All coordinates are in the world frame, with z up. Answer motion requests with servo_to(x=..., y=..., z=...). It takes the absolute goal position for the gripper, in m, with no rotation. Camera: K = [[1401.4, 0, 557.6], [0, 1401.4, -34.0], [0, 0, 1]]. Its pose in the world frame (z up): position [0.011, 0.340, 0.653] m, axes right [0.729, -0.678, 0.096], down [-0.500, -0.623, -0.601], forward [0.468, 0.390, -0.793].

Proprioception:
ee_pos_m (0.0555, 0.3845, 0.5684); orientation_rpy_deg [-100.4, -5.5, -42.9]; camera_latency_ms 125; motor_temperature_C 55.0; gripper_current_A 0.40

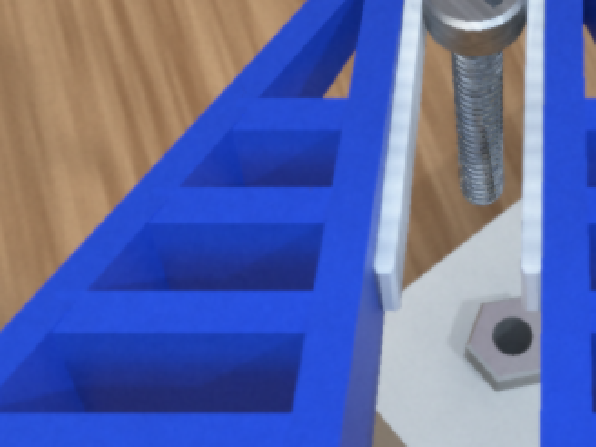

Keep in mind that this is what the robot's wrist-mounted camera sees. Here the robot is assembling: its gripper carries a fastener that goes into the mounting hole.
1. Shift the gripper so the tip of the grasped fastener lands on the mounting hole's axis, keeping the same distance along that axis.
servo_to(x=0.0624, y=0.3835, z=0.5684)
